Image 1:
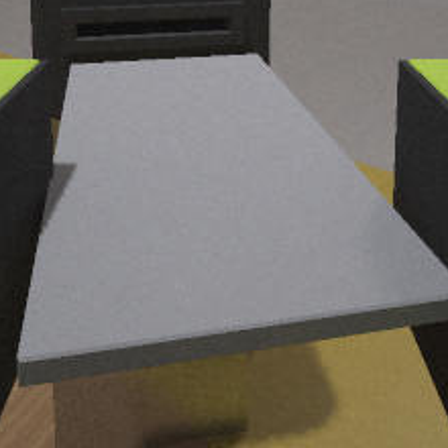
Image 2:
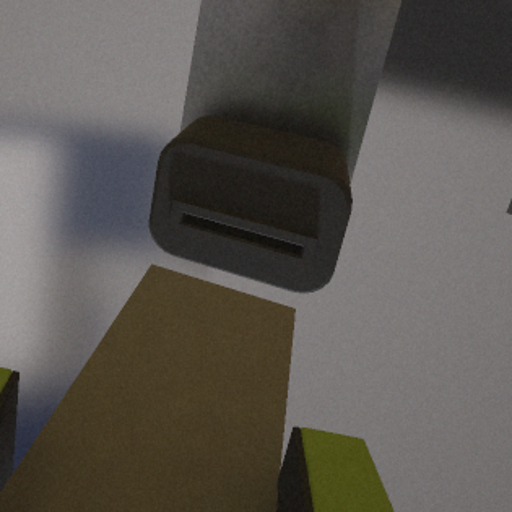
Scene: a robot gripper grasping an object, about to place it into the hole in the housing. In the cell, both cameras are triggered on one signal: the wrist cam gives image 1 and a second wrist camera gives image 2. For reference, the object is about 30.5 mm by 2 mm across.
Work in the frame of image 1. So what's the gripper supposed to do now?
It's lined up and straight, so push it straight in.
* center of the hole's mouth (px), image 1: (155, 28)
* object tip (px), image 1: (166, 64)
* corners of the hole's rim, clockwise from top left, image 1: (77, 25), (230, 18), (230, 30), (77, 38)
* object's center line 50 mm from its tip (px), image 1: (227, 244)
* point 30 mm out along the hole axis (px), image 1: (171, 74)
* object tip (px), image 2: (220, 289)
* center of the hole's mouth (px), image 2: (239, 234)
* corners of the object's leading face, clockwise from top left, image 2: (151, 263), (295, 307), (293, 316), (150, 271)
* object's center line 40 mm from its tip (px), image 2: (156, 466)
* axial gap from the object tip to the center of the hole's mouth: 24.7 mm
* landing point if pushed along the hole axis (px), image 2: (240, 234)
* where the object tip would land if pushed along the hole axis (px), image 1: (154, 28)
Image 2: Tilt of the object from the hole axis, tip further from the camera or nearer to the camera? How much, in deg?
0 degrees
